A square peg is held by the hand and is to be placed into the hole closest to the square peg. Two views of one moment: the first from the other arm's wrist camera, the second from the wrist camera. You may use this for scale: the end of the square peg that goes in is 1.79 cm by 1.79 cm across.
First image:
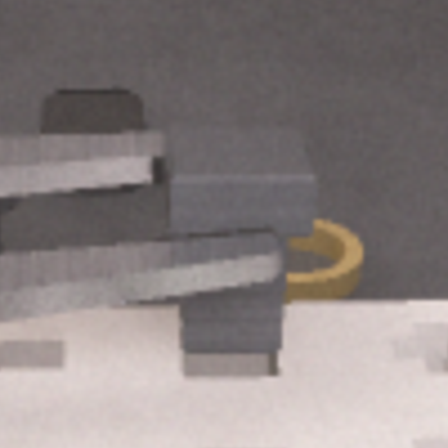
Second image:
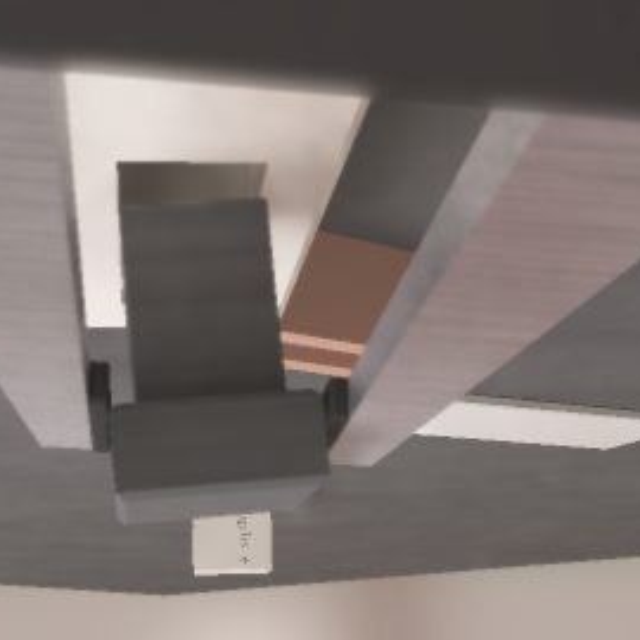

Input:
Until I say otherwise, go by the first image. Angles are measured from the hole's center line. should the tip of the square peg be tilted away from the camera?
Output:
yes
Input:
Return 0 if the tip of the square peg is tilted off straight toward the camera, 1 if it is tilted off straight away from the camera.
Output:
0
